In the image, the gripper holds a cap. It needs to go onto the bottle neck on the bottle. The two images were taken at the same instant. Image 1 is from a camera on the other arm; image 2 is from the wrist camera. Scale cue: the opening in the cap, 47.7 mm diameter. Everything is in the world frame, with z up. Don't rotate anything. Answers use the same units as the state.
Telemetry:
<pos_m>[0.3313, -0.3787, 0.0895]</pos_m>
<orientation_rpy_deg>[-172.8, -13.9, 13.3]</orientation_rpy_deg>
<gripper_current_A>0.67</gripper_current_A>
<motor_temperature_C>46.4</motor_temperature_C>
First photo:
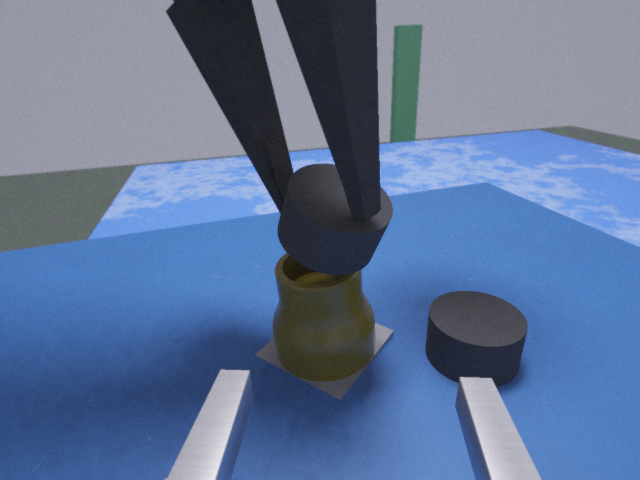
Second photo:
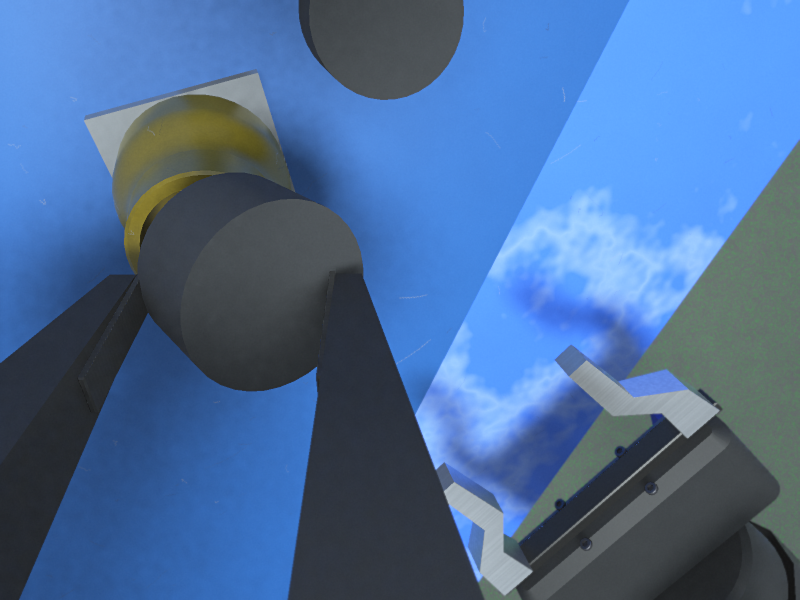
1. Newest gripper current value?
0.67 A
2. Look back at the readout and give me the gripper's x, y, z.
[0.3313, -0.3787, 0.0895]
